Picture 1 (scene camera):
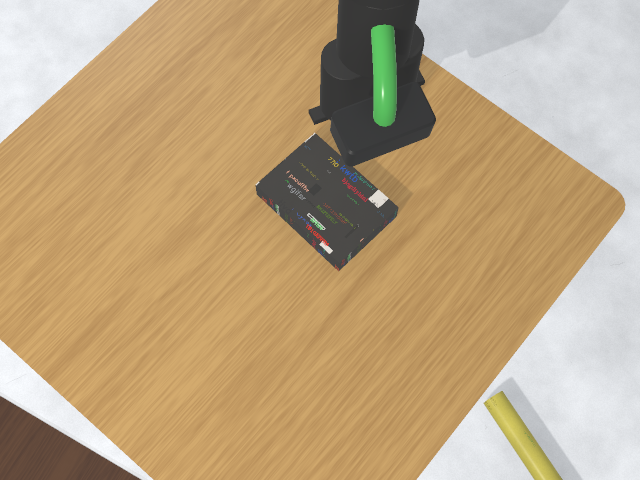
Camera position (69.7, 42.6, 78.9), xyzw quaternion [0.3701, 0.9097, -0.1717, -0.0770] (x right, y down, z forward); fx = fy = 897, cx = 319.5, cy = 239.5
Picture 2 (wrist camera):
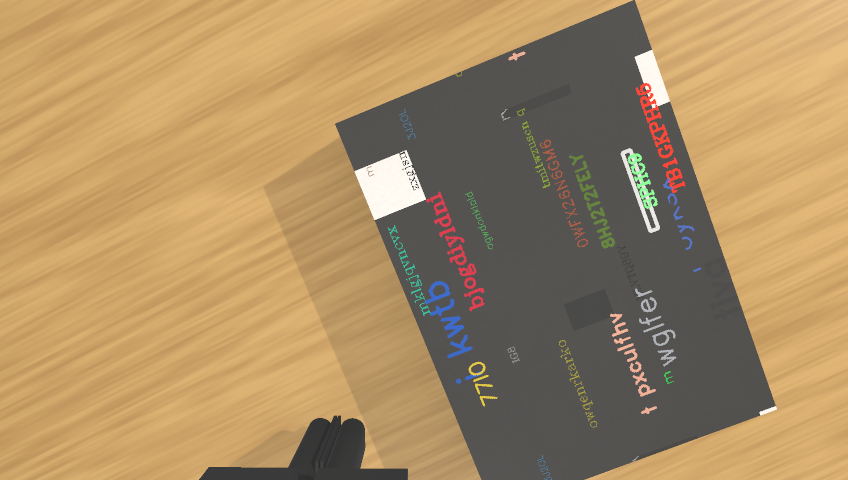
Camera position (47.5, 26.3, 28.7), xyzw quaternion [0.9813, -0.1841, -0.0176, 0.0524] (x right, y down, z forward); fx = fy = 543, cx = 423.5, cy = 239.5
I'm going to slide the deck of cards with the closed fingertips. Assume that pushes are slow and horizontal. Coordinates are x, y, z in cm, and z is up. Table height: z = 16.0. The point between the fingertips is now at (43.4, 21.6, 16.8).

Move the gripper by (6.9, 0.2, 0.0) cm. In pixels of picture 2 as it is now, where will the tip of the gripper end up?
(621, 323)

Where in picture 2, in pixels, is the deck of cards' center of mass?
(551, 263)

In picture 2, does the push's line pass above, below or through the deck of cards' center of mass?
Below it

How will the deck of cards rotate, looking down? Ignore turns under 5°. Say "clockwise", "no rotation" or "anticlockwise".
anticlockwise
